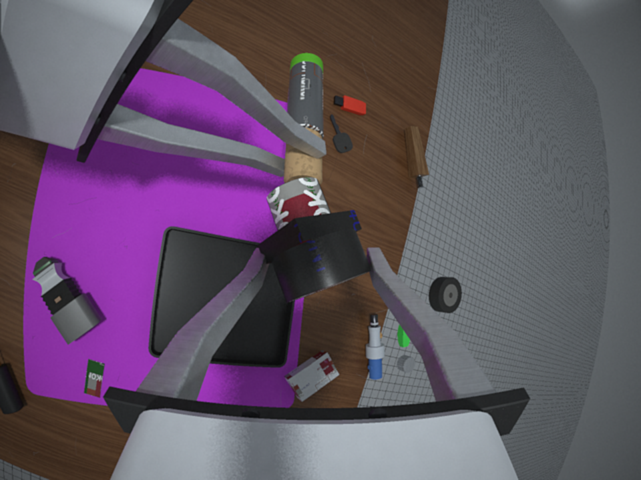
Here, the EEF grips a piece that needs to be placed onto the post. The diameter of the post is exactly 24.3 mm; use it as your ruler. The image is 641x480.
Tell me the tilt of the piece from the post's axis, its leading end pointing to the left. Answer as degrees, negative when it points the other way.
21
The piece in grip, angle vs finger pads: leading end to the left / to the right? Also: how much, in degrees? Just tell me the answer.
21 deg left
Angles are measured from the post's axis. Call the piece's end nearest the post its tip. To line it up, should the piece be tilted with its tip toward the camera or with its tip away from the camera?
Tilt it 9° with its tip away from the camera.
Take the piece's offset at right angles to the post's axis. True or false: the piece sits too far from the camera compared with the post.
False
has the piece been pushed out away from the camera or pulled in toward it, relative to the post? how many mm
pulled in toward the camera, 4.9 mm
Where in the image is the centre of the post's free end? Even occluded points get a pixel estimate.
(302, 183)
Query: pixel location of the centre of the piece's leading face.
(292, 190)
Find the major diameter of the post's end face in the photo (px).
32
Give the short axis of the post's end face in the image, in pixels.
16
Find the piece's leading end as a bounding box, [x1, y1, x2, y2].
[266, 177, 318, 202]
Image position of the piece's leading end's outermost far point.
(291, 199)
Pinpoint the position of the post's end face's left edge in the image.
(286, 183)
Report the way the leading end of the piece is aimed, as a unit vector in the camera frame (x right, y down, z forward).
[-0.35, -0.92, 0.16]
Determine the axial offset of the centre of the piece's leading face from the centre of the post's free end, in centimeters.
0.77
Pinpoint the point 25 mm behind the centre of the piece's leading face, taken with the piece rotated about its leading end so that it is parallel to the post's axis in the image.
(291, 228)
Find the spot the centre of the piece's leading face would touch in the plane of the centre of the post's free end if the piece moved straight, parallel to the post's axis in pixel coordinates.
(292, 179)
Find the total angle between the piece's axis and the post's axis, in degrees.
23
